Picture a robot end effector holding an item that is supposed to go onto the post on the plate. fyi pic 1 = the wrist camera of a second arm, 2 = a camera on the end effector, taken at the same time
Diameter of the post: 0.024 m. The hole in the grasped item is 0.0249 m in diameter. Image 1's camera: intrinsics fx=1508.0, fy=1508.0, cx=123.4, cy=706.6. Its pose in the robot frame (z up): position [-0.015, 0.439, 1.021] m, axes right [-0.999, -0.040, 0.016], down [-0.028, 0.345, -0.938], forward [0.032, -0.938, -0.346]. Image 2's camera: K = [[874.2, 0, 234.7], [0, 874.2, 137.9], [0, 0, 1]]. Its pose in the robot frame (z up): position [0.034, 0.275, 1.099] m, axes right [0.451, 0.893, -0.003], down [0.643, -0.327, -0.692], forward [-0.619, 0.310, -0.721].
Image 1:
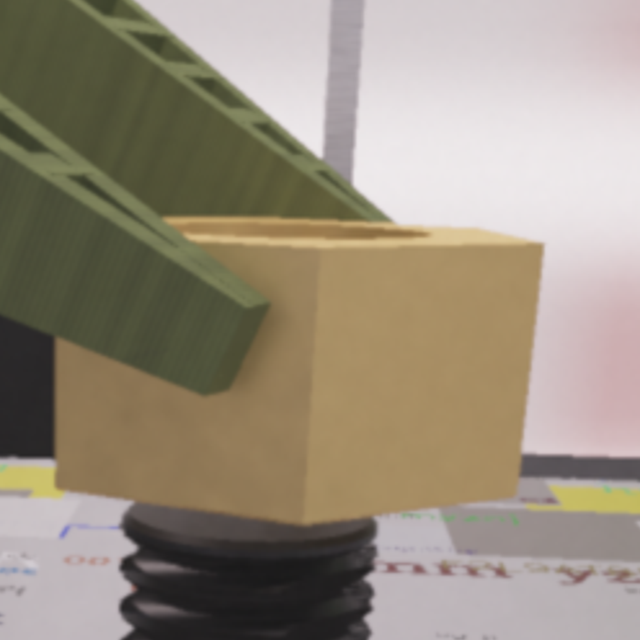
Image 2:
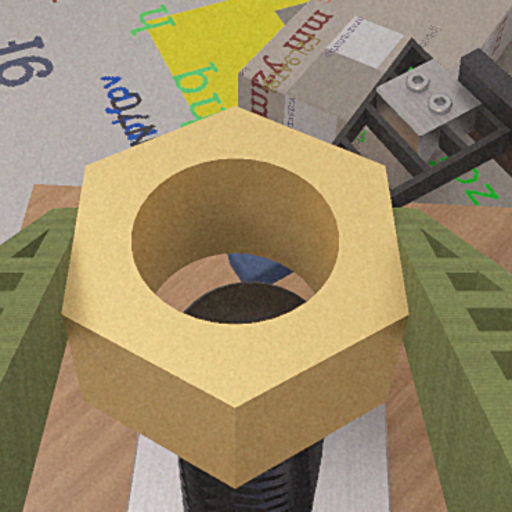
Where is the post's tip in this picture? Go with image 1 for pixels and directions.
(249, 511)
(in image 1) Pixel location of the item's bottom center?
(272, 467)
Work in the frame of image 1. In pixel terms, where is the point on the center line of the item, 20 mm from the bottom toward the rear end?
(284, 235)
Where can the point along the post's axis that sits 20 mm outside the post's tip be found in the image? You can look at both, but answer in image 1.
(260, 281)
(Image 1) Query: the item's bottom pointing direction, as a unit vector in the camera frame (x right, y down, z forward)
[-0.02, 0.94, 0.35]
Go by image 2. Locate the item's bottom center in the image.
(235, 327)
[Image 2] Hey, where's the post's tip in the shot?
(250, 348)
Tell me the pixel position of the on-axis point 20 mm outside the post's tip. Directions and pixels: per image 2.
(252, 262)
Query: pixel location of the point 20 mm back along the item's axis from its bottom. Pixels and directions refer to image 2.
(235, 236)
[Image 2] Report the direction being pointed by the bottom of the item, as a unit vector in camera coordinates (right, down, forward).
[0.00, 0.70, 0.72]
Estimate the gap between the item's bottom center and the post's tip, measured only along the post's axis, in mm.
3.8 mm
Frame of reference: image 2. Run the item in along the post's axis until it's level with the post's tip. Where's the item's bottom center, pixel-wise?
(235, 341)
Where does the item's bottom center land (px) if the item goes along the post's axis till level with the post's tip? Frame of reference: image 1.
(270, 508)
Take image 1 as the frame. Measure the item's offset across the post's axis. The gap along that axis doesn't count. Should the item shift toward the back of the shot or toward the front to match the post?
Toward the front
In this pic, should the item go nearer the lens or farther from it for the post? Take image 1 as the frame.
Nearer
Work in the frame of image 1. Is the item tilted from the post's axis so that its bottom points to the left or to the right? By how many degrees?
0°
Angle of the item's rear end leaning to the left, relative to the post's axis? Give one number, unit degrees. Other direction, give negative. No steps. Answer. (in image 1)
0
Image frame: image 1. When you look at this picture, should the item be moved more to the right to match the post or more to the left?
left
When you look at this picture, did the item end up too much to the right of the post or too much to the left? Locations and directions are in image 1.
right
